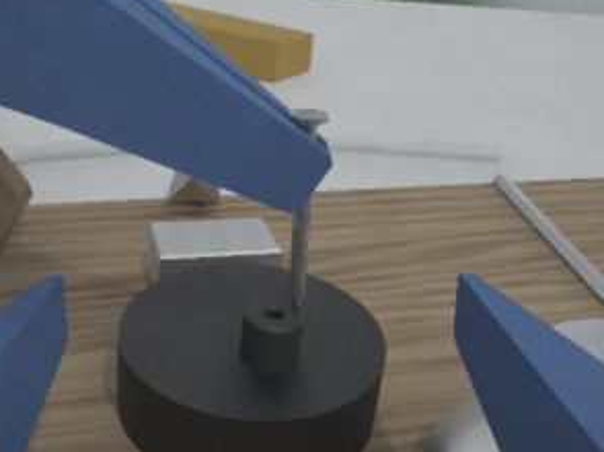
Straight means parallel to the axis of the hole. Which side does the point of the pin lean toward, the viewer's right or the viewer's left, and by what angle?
The viewer's right, 2°

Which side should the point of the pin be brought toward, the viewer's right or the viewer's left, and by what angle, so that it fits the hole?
The viewer's left, 2°

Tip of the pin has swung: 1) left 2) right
2

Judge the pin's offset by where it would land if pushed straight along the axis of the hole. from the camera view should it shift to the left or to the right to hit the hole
to the left

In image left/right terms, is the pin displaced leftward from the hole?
No

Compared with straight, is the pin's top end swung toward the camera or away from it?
The top end is swung away from the camera.
